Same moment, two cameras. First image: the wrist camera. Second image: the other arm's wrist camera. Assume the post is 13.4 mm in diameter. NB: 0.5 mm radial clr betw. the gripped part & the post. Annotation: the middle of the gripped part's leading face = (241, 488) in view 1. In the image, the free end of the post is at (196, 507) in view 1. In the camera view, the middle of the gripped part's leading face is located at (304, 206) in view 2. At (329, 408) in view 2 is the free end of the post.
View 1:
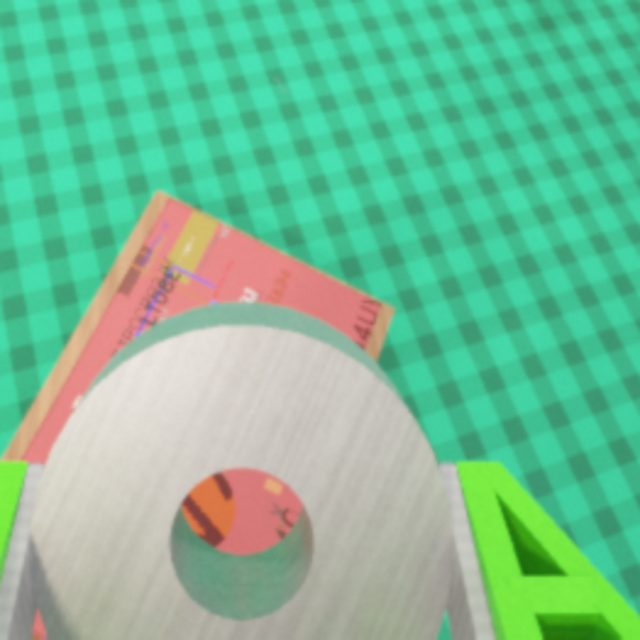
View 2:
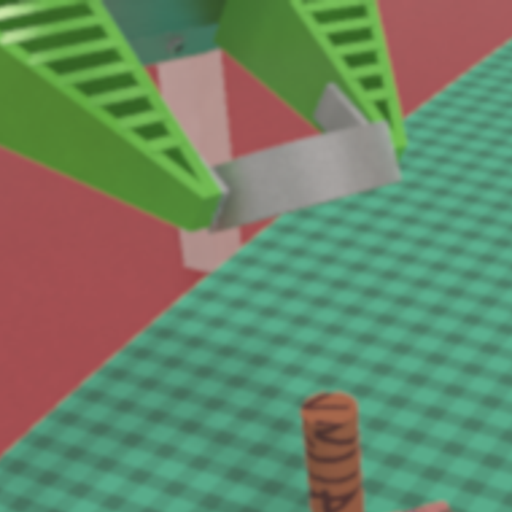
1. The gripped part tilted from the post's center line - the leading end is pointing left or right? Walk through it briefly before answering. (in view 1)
Leading end at (241, 488)
10 mm back along its center line: (241, 528)
If it were straight, that would be at (256, 476)
The difference has a component of 12.6 px left
At about 9.43 px/mm, that's 12.6 / 9.43 = 1.3 mm
Its tail end leans asin(1.3 / 10) = 7° that way, so its leading end points right
Answer: Right

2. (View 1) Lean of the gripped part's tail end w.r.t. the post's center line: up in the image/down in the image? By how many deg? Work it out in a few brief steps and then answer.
Leading end at (241, 488)
10 mm back along its center line: (241, 528)
If it were straight, that would be at (256, 476)
The difference has a component of 50.8 px down in the image
At about 10.77 px/mm, that's 50.8 / 10.77 = 4.7 mm
Its tail end leans asin(4.7 / 10) = 28° that way, so its leading end points up in the image
Answer: 28° down

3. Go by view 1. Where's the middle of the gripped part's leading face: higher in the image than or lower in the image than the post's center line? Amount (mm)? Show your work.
Leading end at (241, 488), post at (196, 507)
Gap along the axis ≈ 52.5 mm
Pushed straight on, it lands at (194, 529)
Its miss has a component of 22.3 px down in the image
Scale that way ≈ 6.79 px/mm
Offset = 22.3 / 6.79 = 3.3 mm
Answer: 3.3 mm lower

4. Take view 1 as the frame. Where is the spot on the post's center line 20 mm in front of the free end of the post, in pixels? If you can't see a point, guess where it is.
(210, 492)

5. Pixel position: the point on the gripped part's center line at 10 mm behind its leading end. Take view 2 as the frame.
(292, 162)

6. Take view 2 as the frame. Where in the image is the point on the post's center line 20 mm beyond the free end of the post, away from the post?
(323, 338)

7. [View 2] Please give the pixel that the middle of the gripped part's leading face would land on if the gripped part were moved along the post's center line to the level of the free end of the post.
(320, 402)
